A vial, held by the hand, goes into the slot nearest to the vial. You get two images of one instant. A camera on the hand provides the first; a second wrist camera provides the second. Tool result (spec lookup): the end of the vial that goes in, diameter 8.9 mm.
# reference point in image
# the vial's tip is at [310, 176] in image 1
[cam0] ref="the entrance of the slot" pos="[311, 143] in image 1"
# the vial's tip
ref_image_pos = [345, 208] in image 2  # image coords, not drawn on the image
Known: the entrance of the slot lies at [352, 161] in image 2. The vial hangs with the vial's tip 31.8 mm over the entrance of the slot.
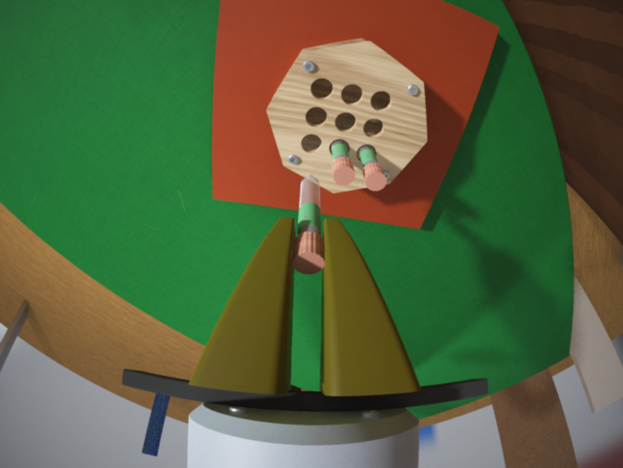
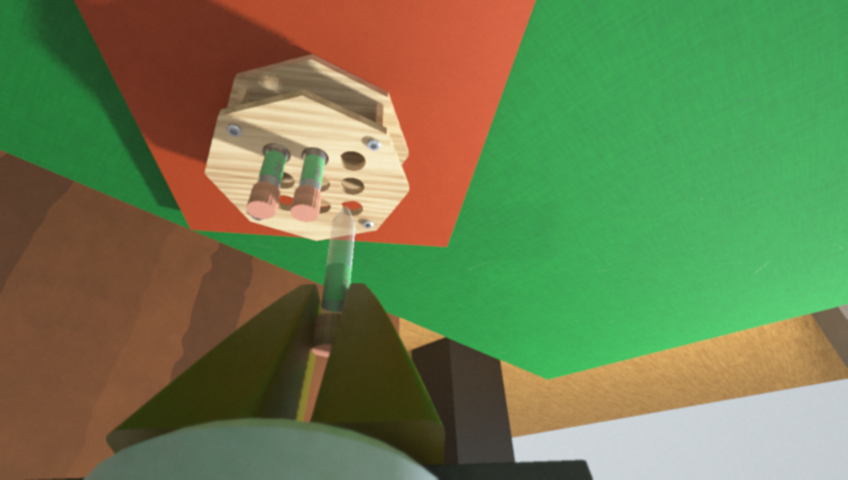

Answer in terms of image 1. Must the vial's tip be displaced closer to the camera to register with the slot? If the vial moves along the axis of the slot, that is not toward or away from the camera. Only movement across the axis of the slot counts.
yes
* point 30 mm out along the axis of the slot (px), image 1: [310, 167]
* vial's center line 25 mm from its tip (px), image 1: [309, 205]
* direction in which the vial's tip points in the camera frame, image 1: [0.02, -0.65, 0.76]
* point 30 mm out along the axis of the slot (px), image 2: [347, 211]
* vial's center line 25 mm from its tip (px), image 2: [339, 260]
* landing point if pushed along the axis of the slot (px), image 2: [351, 154]
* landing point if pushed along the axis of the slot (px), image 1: [311, 150]

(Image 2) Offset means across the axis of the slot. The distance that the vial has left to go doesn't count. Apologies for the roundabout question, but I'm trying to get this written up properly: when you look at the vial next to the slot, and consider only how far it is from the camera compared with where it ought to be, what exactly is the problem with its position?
It's too close to the camera

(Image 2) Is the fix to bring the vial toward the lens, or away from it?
Away from the lens, 4.0 mm.
